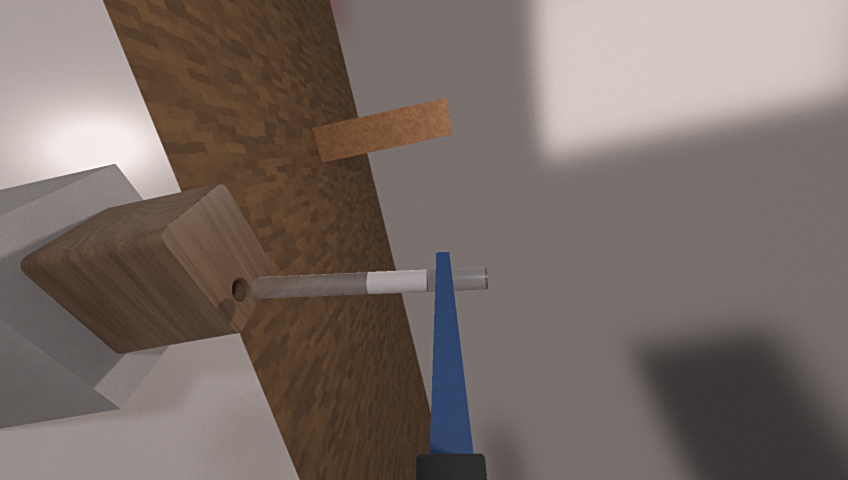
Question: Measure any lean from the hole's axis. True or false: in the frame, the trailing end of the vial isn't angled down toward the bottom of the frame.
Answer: False
